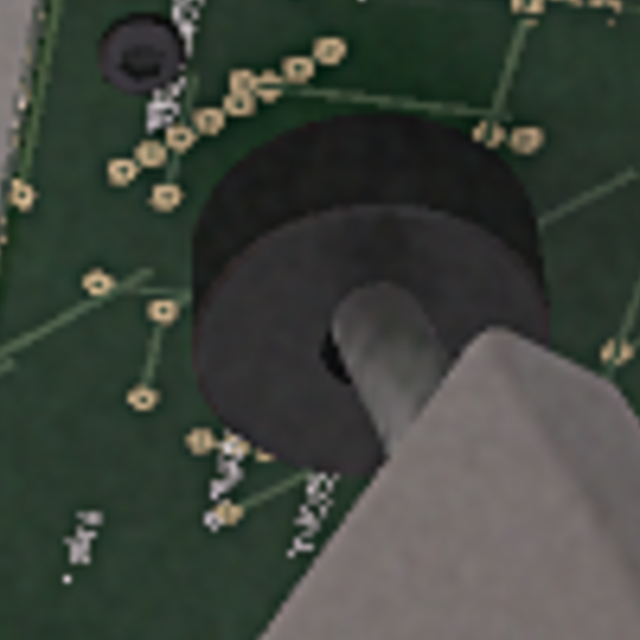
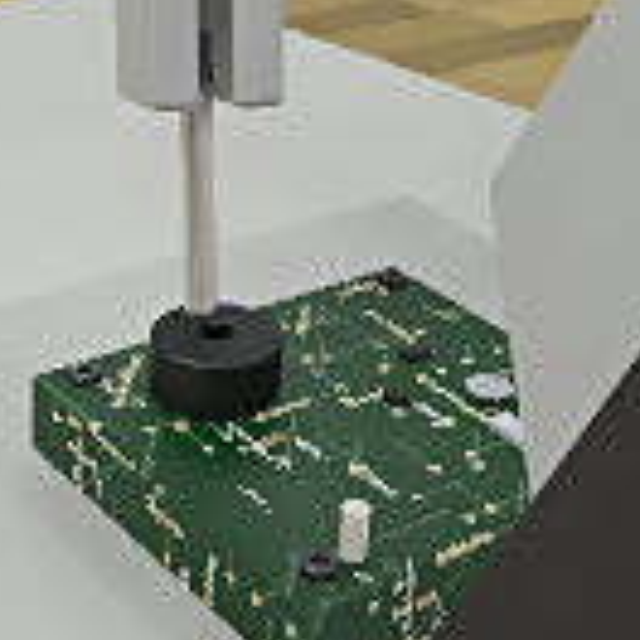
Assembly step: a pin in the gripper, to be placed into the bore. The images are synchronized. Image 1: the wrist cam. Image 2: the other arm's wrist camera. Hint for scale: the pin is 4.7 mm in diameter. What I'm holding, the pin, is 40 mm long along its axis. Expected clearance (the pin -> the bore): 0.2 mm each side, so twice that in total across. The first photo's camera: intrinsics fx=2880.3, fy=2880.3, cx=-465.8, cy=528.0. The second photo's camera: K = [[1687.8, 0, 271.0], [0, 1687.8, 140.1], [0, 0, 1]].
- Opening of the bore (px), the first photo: (369, 350)
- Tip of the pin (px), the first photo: (377, 323)
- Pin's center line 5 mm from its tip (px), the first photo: (397, 363)
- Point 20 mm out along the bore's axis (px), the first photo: (387, 602)
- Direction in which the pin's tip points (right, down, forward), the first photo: [0.05, -0.47, 0.88]
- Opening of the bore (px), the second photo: (216, 332)
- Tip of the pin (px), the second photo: (200, 308)
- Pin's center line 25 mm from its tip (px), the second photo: (196, 134)
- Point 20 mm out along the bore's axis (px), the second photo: (223, 203)
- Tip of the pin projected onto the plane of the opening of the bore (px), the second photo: (199, 322)
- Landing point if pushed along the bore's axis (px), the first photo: (375, 298)
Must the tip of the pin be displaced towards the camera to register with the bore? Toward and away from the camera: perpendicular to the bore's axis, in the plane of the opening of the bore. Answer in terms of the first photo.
No
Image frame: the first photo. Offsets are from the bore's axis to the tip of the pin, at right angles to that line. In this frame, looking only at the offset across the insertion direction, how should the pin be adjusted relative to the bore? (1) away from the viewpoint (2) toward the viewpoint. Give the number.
1
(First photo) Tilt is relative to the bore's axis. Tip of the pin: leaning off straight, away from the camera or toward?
Away
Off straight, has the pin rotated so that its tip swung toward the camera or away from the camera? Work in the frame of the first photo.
Away from the camera
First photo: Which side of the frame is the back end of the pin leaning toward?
Right
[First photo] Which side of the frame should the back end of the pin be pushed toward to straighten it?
Left
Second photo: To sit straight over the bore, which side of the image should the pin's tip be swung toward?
Left
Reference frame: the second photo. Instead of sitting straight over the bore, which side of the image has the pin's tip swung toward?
Right
